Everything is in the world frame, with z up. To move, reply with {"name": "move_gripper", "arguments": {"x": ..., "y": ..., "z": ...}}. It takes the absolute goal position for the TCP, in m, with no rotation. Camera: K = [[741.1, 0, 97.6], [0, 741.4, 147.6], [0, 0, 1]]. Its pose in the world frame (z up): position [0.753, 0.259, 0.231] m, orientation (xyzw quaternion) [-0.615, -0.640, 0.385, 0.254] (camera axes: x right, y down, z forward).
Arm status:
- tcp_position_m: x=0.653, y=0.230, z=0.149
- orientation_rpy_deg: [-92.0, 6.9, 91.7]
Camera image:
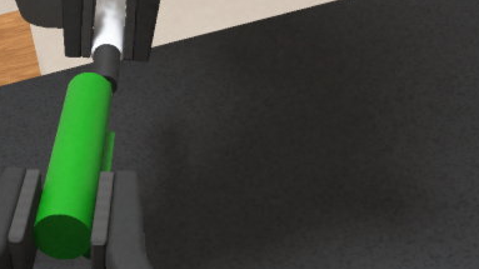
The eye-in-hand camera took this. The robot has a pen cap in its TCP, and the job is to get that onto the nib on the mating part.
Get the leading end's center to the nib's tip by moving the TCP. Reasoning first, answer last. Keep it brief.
Now at x=0.653, y=0.230, z=0.149
Move by x=-0.006, y=0.001, z=-0.009
x: 0.653 - 0.006 = 0.647
y: 0.230 + 0.001 = 0.231
z: 0.149 - 0.009 = 0.140
Final answer: {"name": "move_gripper", "arguments": {"x": 0.647, "y": 0.231, "z": 0.140}}
